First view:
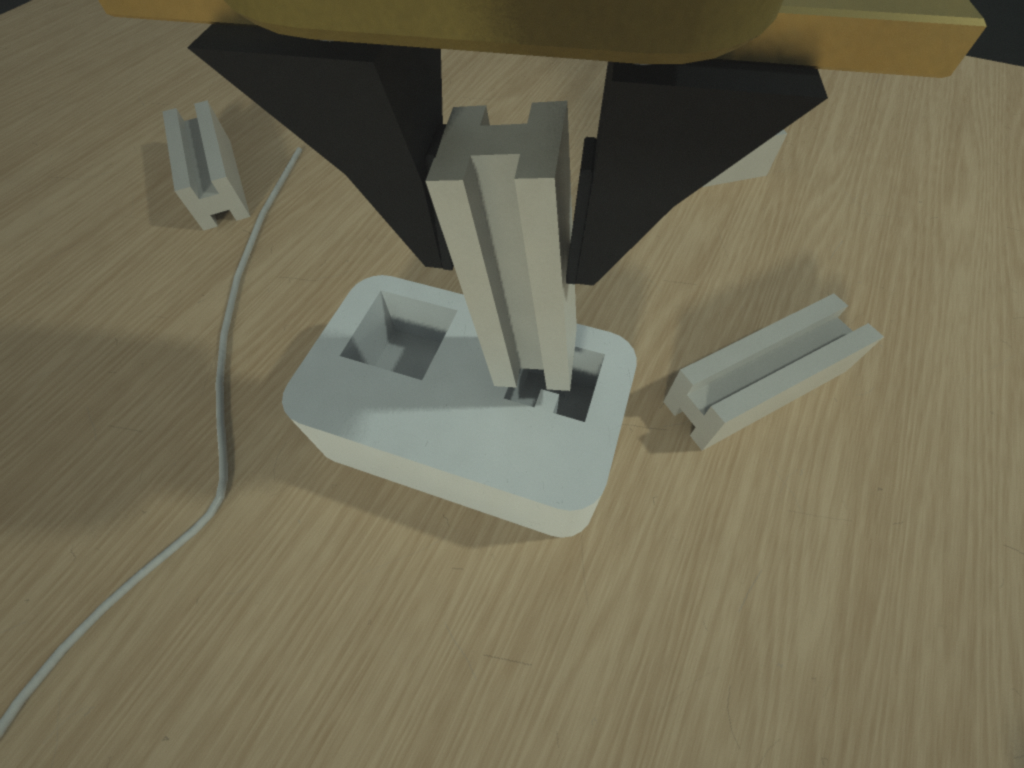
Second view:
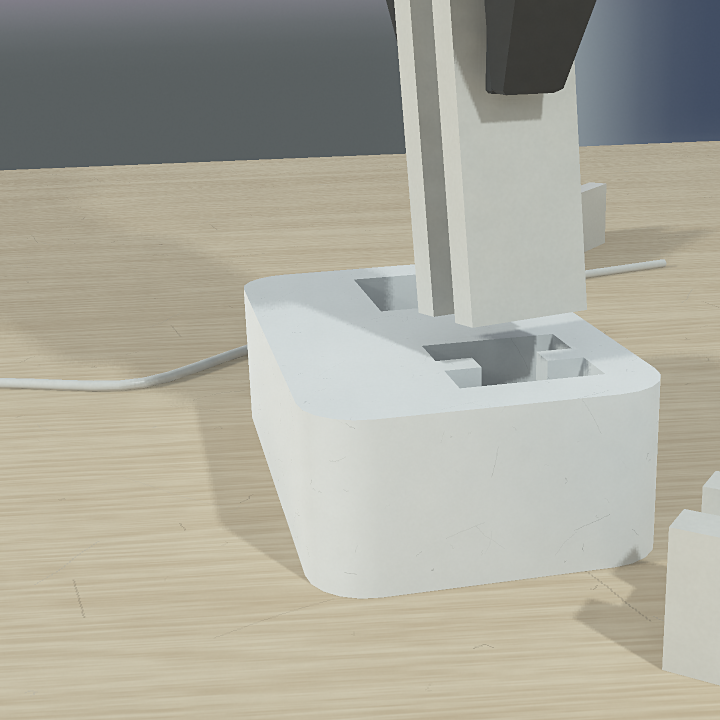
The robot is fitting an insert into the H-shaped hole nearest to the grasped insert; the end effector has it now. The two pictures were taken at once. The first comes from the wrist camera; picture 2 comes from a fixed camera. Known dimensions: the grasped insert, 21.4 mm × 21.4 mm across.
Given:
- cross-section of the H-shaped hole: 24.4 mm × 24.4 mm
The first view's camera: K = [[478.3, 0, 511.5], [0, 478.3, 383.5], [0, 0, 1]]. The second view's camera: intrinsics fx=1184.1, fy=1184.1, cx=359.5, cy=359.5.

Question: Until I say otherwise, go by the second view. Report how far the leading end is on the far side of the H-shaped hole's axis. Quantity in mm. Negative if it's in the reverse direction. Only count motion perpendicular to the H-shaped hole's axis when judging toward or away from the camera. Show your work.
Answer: The second view: leading end at (500, 311), H-shaped hole at (509, 359)
The first view: leading end at (536, 356), H-shaped hole at (555, 375)
Let g be the gap along the axis, d the offset away from the second view's camera, and s the offset to the right in the second view
s ≈ -1.6 mm
In the second view it looks 8.3 mm out along the axis: 0.95 g + 0.3 d = 8.3
In the first view it looks -6.1 mm across the axis (right is positive): -0.87 d + 0.49 s = -6.1
Solving: g = 6.8 mm, d = 6.1 mm
So: 6.1
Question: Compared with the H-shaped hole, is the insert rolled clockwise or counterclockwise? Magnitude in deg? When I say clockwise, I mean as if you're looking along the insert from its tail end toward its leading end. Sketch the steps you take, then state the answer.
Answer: Across its leading end, its midline runs from (444, 319) to (554, 303)
Matched to the H-shaped hole, that would run from (440, 318) to (559, 304)
So it's rolled about 10° counterclockwise
So: counterclockwise, 10 degrees
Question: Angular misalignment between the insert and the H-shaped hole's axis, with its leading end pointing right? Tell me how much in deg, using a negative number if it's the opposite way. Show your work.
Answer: Leading end at (500, 311)
50 mm back along its center line: (480, 12)
If it were straight, that would be at (500, 10)
The difference has a component of 20.0 px left
At about 6.19 px/mm, that's 20.0 / 6.19 = 3.2 mm
Its tail end leans asin(3.2 / 50) = 4° that way, so its leading end points right
So: 4
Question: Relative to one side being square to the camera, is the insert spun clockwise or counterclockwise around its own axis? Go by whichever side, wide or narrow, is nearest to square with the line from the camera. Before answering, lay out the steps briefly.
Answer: Across its leading end, its midline runs from (444, 319) to (554, 303)
Square to the camera, that would run from (438, 315) to (562, 306)
So it's rolled about 27° counterclockwise
So: counterclockwise
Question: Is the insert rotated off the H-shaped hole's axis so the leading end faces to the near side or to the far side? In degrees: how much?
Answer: near side, 6 degrees
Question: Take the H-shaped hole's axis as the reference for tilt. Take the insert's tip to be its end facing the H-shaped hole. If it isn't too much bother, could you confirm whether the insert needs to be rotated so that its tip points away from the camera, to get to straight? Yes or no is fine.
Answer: Yes
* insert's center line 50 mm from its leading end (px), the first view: (512, 217)
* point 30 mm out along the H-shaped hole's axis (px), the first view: (562, 311)
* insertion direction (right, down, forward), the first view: [0.02, 0.51, 0.86]
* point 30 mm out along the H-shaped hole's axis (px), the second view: (510, 182)
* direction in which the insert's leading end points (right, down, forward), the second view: [0.09, 0.98, 0.19]
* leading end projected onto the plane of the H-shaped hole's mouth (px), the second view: (500, 348)
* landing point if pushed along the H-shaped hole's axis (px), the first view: (535, 369)
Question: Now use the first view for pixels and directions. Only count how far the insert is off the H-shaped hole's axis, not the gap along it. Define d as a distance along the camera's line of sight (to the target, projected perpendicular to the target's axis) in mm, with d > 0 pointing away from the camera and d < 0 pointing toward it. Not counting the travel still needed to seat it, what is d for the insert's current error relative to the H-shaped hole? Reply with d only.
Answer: 1.9
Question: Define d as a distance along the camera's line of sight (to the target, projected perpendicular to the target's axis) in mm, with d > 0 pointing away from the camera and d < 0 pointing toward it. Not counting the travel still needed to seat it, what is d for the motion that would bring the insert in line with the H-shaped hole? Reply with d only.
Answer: -1.9
